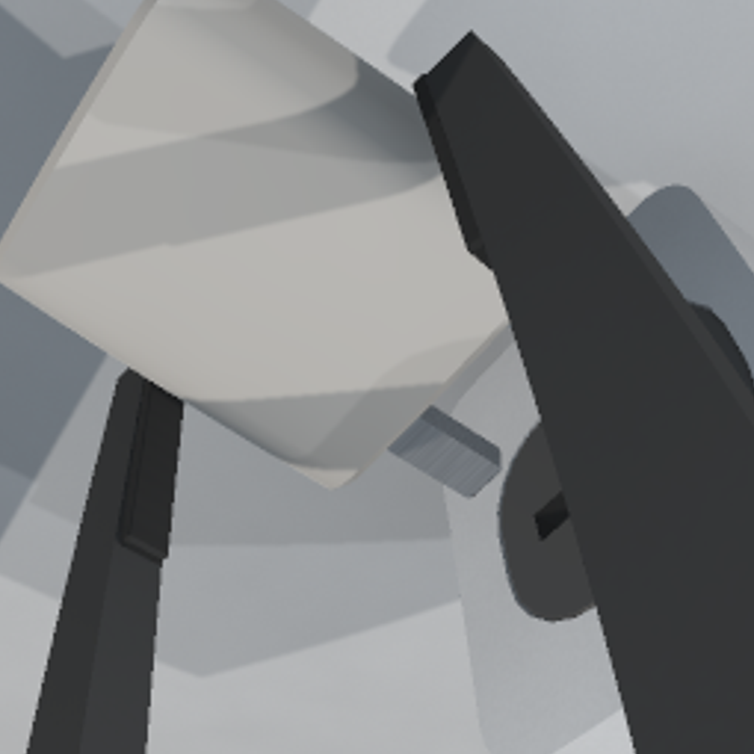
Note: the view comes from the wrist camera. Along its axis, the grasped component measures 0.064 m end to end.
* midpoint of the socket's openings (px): (614, 459)
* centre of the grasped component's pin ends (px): (546, 419)
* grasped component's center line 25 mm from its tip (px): (380, 309)
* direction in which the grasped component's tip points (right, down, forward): [0.83, 0.55, 0.12]
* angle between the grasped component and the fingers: 100°
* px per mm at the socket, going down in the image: 8.0
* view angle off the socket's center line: 50°
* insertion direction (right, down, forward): [0.84, 0.48, 0.25]
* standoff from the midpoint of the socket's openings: 12 mm
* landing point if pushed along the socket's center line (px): (612, 454)
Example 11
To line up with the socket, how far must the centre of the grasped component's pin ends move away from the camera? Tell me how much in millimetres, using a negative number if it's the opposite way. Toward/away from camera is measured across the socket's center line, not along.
-1
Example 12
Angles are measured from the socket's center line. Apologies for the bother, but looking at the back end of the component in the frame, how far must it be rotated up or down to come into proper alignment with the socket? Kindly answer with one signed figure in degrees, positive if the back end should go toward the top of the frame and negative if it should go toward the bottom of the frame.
-5°
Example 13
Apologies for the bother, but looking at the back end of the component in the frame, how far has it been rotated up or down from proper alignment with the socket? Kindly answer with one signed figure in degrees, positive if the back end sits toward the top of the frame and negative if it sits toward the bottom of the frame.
+5°
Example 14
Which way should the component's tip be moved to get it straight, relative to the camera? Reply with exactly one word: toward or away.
away
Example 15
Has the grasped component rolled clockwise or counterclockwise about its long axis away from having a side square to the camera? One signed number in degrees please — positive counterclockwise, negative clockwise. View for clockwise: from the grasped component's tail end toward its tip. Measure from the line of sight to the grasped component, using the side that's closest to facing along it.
-26
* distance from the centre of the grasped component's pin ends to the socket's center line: 1 mm
